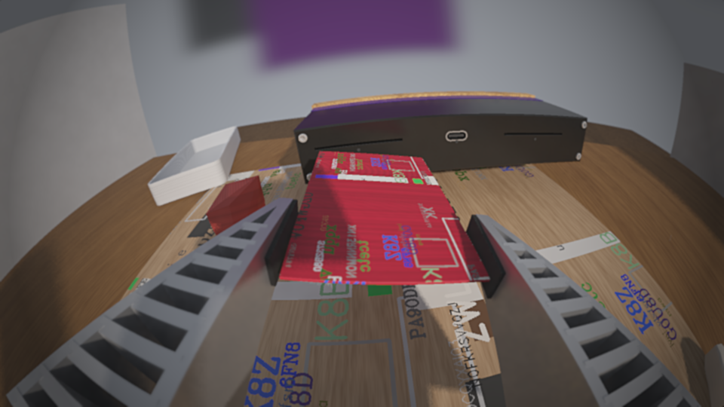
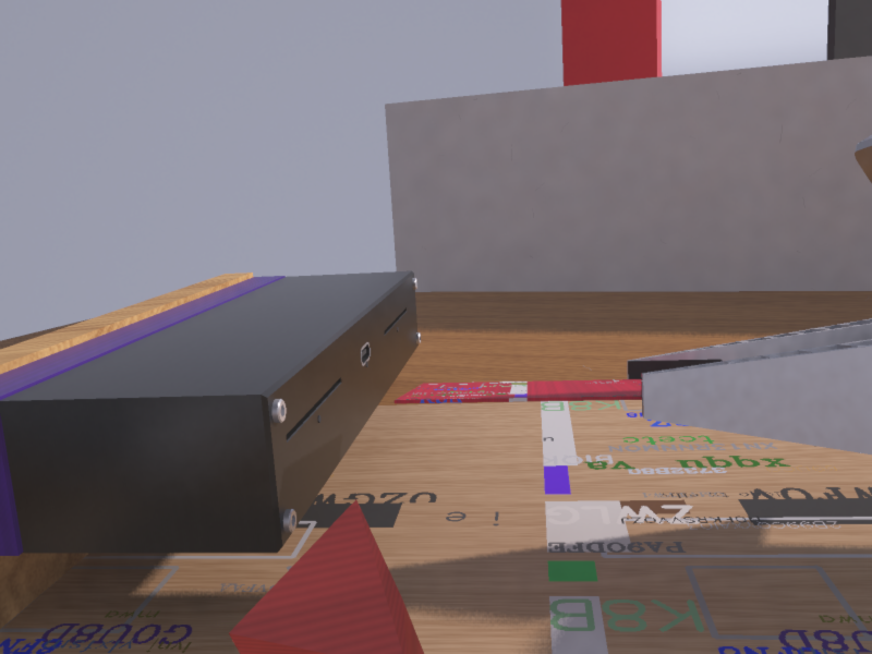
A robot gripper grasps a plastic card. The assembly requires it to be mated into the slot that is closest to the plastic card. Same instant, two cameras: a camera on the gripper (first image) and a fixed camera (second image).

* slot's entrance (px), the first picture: (357, 144)
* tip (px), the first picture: (371, 154)
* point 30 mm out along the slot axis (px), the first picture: (357, 161)
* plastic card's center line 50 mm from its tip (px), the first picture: (379, 205)
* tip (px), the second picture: (410, 392)
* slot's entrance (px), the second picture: (317, 405)
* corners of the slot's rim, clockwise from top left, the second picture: (340, 378), (340, 382), (288, 440), (287, 434)
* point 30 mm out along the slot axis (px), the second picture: (427, 403)
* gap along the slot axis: 24 mm
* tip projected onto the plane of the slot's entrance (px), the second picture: (324, 394)
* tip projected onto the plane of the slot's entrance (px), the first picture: (369, 141)
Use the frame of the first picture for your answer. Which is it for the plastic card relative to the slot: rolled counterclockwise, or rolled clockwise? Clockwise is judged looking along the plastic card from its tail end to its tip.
clockwise
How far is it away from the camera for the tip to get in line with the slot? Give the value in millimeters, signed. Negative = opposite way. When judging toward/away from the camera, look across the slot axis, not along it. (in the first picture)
+2
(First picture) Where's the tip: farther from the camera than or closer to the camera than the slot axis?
closer
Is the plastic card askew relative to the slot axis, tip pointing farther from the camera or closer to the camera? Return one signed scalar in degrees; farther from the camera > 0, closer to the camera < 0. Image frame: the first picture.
-1
